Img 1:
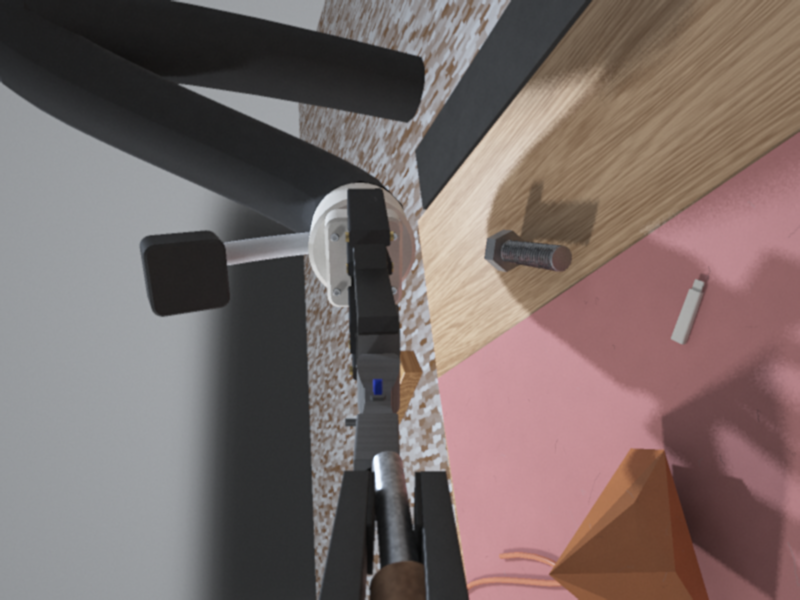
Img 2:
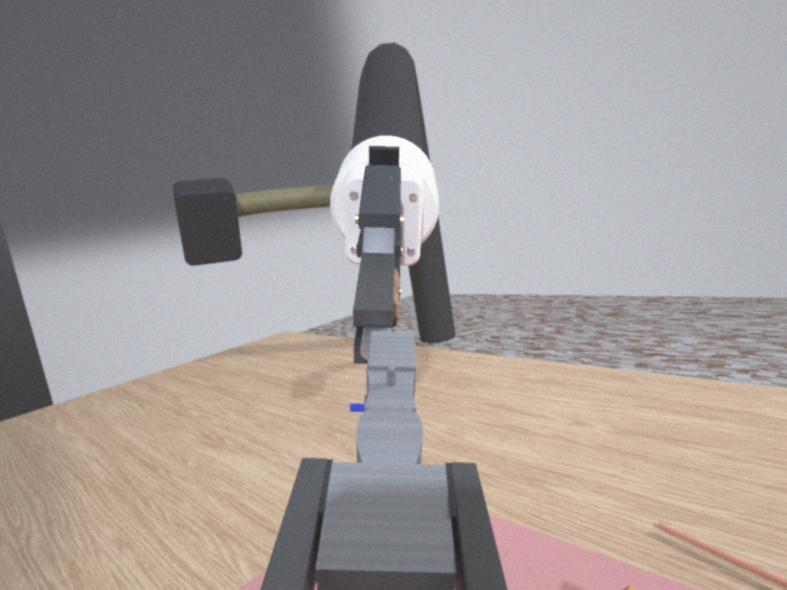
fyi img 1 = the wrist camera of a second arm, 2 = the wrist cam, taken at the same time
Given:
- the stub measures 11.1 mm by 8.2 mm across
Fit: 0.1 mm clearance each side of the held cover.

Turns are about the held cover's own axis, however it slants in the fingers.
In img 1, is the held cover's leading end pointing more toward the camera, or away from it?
Toward
